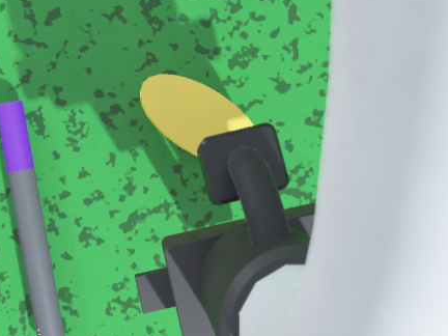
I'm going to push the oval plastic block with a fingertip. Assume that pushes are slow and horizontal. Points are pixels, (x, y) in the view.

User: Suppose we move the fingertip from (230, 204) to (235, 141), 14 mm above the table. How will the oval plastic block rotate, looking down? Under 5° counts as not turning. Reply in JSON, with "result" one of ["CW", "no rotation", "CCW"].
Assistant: {"result": "CCW"}
